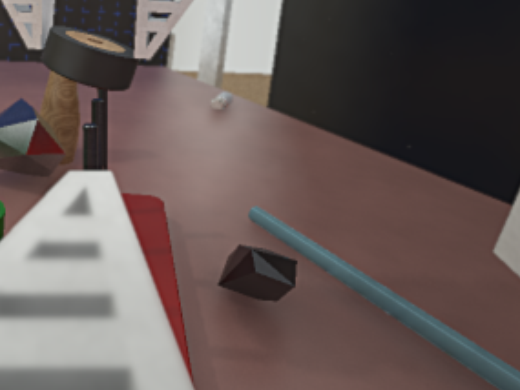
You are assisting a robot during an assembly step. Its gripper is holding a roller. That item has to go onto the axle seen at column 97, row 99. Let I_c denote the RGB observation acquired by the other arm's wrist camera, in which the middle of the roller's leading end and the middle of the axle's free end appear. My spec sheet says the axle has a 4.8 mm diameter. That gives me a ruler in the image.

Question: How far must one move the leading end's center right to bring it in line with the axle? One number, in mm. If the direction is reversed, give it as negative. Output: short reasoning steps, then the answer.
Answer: Leading end at x=84, y=73, axle at x=97, y=99
Gap along the axis ≈ 14.6 mm
Pushed straight on, it lands at x=84, y=114
Its miss has a component of 12.3 px left
Scale that way ≈ 2.7 px/mm
Offset = 12.3 / 2.7 = 4.6 mm
Final answer: +4.6
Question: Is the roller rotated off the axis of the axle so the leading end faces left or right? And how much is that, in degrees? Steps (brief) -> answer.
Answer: Leading end at x=84, y=73
10 mm back along its center line: x=93, y=46
If it were straight, that would be at x=84, y=44
The difference has a component of 9.0 px right
At about 2.93 px/mm, that's 9.0 / 2.93 = 3.1 mm
Its tail end leans asin(3.1 / 10) = 18° that way, so its leading end points left
Final answer: 18 deg left
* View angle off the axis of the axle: 76 deg
